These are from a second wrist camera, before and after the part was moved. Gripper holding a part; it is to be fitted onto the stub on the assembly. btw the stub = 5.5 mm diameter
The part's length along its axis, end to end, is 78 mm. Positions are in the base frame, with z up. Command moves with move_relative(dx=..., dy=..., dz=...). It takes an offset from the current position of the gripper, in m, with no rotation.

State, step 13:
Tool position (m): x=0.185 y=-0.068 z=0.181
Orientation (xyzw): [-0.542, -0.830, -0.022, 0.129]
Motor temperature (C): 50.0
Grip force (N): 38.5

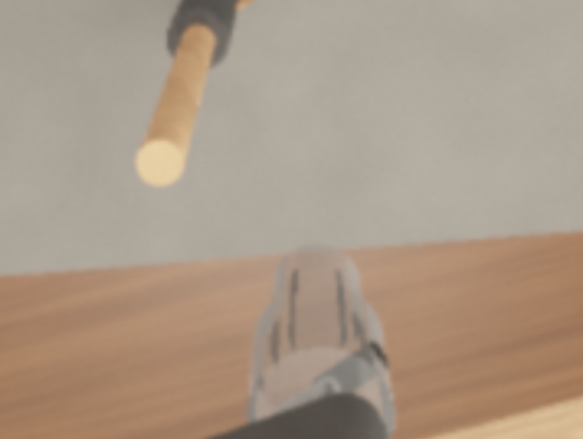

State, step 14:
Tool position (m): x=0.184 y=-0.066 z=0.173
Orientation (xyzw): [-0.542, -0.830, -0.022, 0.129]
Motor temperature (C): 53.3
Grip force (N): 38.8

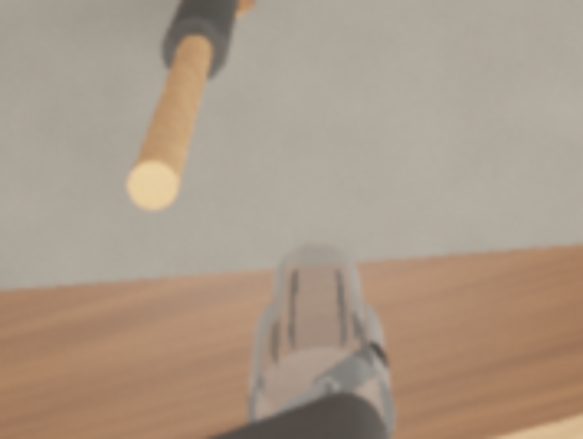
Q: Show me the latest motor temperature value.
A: 53.3 C
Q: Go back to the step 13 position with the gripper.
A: move_relative(dx=0.001, dy=-0.002, dz=0.008)
